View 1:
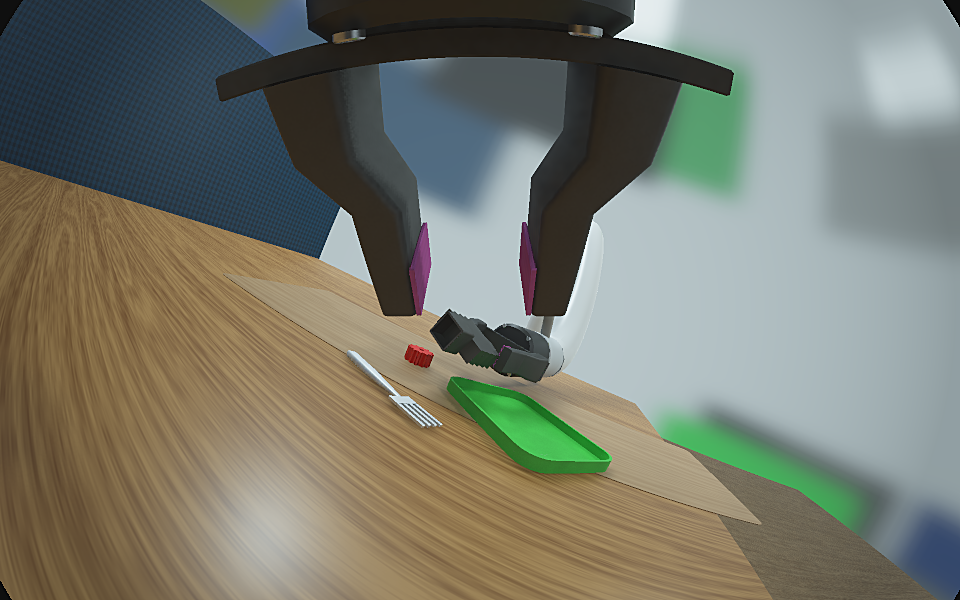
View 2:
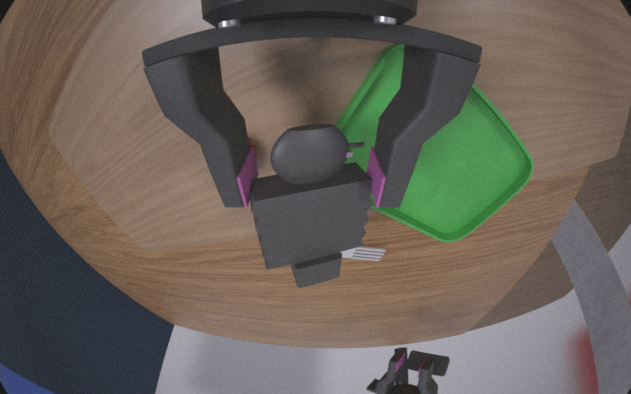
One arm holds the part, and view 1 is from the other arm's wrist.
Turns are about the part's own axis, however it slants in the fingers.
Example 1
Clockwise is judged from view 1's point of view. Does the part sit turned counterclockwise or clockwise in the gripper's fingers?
clockwise
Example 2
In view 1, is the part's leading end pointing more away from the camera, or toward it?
toward
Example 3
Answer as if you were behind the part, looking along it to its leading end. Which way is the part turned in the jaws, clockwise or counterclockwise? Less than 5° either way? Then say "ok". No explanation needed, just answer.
counterclockwise
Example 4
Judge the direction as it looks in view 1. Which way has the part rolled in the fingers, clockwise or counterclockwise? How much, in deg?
18° clockwise
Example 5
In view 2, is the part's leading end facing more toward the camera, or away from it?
away
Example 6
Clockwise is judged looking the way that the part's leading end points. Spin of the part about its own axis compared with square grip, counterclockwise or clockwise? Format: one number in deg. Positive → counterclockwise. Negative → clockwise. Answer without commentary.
18
